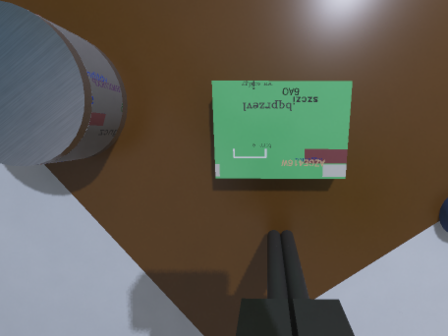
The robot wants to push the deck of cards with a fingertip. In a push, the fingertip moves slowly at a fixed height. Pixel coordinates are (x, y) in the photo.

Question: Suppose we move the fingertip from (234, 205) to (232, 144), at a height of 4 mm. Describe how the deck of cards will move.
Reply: It slides, and turns clockwise by about 25° (seen from above).
